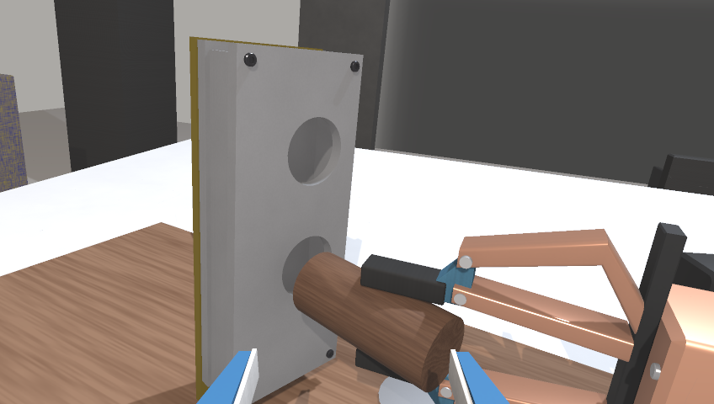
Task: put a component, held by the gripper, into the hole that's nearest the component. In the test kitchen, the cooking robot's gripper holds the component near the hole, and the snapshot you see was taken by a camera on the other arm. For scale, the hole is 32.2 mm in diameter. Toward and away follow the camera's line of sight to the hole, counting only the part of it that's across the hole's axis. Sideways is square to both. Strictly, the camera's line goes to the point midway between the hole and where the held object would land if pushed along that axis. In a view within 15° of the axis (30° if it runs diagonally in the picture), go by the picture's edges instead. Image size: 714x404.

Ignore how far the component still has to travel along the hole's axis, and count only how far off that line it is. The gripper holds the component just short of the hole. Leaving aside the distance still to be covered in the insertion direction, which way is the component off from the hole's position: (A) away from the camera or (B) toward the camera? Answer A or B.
B

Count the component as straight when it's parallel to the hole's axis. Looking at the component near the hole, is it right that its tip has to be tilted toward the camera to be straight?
No

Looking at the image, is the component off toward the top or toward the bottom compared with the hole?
It's off toward the bottom of the image.
